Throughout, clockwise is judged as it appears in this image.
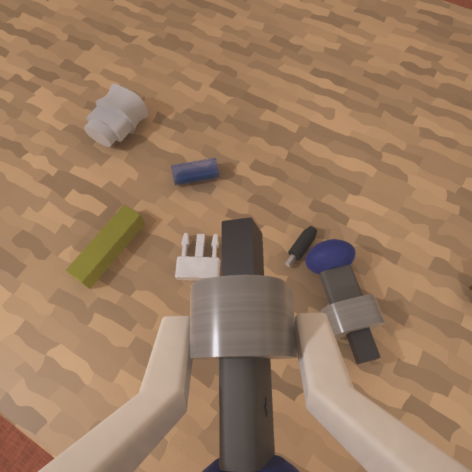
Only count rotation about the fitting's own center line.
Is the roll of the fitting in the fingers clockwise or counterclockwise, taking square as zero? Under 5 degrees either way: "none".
counterclockwise

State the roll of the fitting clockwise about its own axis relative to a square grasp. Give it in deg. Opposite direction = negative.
-15
